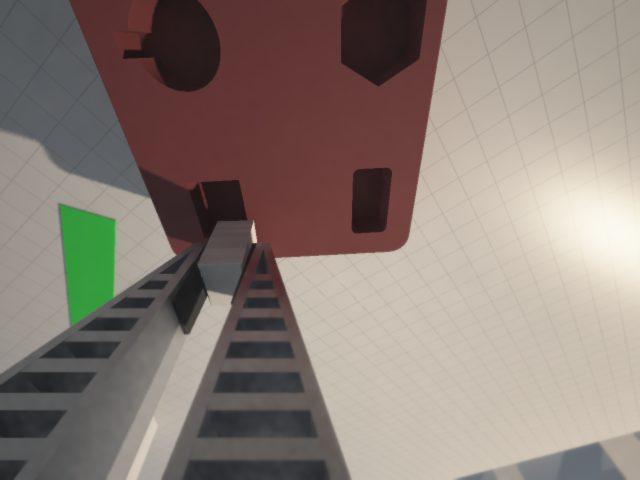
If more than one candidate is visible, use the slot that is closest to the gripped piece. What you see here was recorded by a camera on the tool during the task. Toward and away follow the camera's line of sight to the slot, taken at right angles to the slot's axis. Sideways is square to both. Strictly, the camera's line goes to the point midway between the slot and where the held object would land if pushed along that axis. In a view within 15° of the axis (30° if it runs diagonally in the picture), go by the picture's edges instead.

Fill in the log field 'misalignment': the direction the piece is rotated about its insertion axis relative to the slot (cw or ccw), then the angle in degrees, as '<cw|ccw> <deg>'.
cw 2

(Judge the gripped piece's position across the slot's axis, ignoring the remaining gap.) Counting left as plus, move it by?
10.8 mm

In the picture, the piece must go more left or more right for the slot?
More left

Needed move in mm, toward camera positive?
6.8 mm

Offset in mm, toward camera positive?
-6.8 mm
